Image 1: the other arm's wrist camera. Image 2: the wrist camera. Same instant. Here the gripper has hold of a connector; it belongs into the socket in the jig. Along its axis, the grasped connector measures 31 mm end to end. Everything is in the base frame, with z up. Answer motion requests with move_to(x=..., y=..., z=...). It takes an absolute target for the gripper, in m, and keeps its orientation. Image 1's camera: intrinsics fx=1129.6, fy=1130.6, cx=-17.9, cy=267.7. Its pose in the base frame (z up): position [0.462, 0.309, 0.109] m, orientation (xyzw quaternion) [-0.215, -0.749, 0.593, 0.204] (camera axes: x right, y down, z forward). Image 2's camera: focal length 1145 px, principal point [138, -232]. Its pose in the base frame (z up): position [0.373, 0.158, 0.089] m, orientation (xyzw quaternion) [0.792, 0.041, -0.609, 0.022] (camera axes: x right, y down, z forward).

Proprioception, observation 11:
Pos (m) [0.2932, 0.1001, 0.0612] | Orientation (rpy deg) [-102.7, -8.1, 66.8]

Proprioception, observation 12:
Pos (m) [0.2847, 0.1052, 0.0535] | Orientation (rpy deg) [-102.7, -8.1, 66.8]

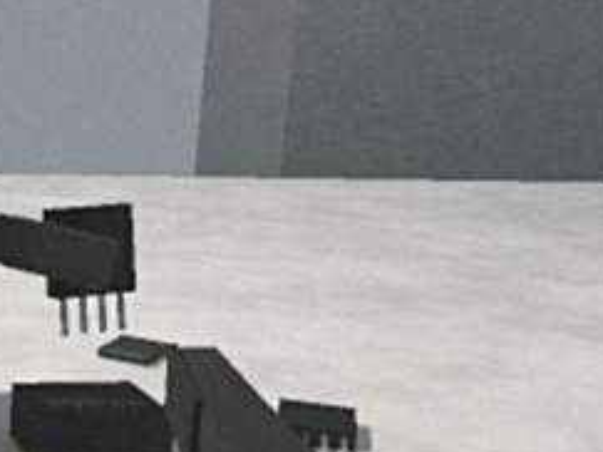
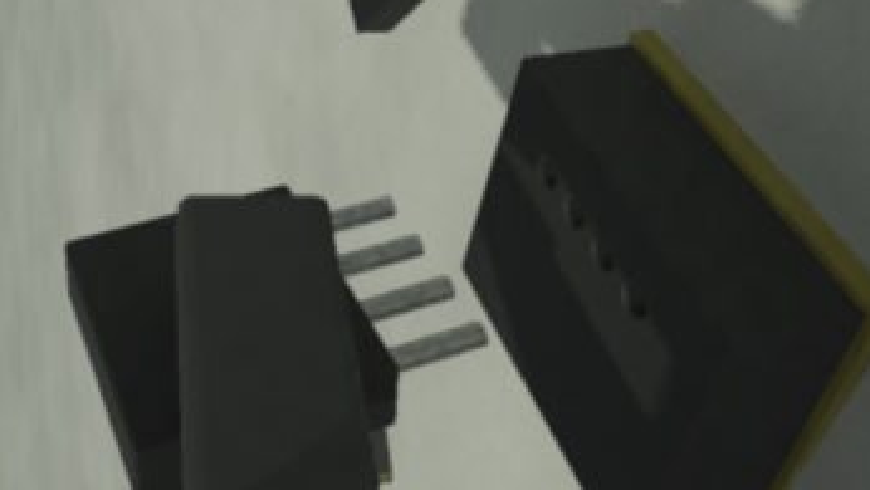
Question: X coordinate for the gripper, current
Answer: 0.2847
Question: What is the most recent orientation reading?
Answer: [-102.7, -8.1, 66.8]
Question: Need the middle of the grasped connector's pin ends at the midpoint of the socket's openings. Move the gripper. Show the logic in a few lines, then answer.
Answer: Now at [0.2847, 0.1052, 0.0535]
Move by [-0.0058, -0.0019, -0.0203]
x: 0.2847 - 0.0058 = 0.2789
y: 0.1052 - 0.0019 = 0.1033
z: 0.0535 - 0.0203 = 0.0332
Answer: move_to(x=0.2789, y=0.1033, z=0.0332)
